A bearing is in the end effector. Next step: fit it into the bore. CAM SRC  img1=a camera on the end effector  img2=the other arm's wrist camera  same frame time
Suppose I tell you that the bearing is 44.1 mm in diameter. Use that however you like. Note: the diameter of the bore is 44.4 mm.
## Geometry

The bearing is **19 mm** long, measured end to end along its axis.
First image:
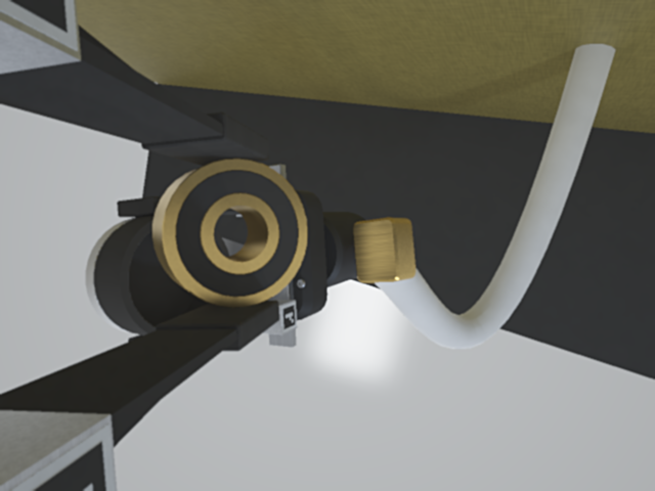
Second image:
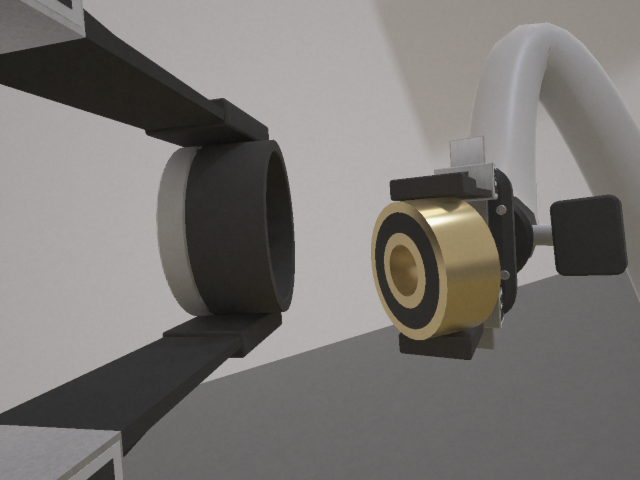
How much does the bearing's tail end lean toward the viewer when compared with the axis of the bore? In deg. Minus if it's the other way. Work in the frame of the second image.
-23
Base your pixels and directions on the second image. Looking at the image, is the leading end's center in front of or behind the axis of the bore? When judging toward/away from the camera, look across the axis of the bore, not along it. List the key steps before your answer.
The second image: leading end at (402, 270), bore at (282, 226)
The first image: leading end at (223, 232), bore at (182, 276)
Let g be the gap along the axis, d the offset away from the second image's camera, and s the offset downward in the second image
s ≈ 16.1 mm
In the second image it looks 37.3 mm out along the axis: 0.99 g + 0.17 d - 0.01 s = 37.3
In the first image it looks 11.8 mm out along the axis: 0.57 g - 0.82 d - 0.08 s = 11.8
Solving: g = 36.3 mm, d = 9.2 mm
Answer: behind
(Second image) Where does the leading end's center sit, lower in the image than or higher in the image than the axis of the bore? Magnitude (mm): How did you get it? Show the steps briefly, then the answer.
Leading end at (402, 270), bore at (282, 226)
Gap along the axis ≈ 36.4 mm
Pushed straight in, it lands at (290, 277)
Its miss has a component of 51.0 px toward the bottom of the picture
Scale that way ≈ 3.17 px/mm
Offset = 51.0 / 3.17 = 16.1 mm
Answer: lower, 16.1 mm
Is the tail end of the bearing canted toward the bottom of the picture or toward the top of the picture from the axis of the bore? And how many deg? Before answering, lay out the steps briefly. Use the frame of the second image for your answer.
Leading end at (402, 270)
10 mm back along its center line: (429, 265)
If it were straight, that would be at (434, 268)
The difference has a component of 2.3 px toward the top of the picture
At about 3.1 px/mm, that's 2.3 / 3.1 = 0.7 mm
Its tail end leans asin(0.7 / 10) = 4° that way, so its leading end points toward the bottom of the picture
Answer: up, 4°
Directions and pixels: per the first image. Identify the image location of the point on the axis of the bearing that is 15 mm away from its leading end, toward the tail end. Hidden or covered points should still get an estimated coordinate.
(238, 233)
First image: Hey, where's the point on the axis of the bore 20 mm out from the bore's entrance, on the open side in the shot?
(215, 277)
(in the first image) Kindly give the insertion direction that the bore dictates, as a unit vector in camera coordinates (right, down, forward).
[-0.81, 0.02, 0.58]
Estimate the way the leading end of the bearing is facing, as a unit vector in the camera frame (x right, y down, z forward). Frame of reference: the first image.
[-0.51, -0.06, 0.86]
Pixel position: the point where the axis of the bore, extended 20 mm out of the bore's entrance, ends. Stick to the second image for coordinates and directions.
(348, 221)
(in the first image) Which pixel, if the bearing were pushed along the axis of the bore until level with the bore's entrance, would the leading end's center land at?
(161, 235)
